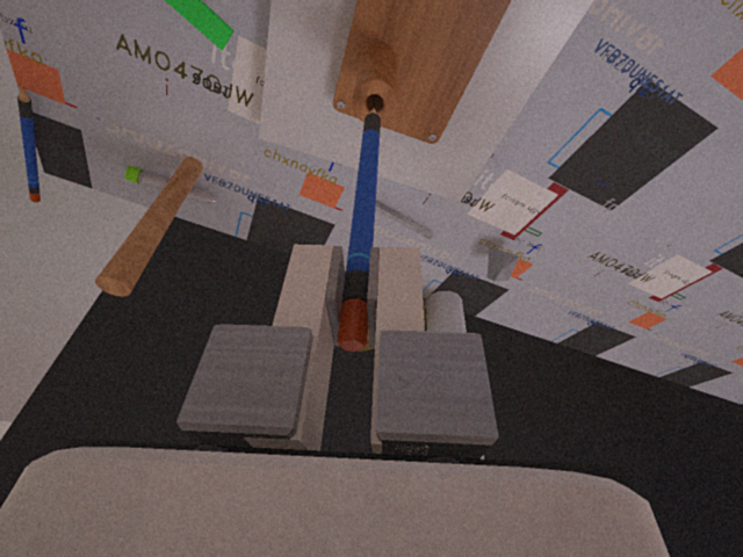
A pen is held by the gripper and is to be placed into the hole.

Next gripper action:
It's lined up and straight, so slide it straight in.
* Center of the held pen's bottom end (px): (373, 109)
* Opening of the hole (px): (374, 104)
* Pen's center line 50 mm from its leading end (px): (368, 169)
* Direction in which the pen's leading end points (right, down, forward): [0.05, -0.77, 0.63]
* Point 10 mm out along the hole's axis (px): (373, 113)
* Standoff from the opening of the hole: 0.0049 m
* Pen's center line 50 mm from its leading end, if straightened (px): (367, 168)
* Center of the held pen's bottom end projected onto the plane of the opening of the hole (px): (374, 104)
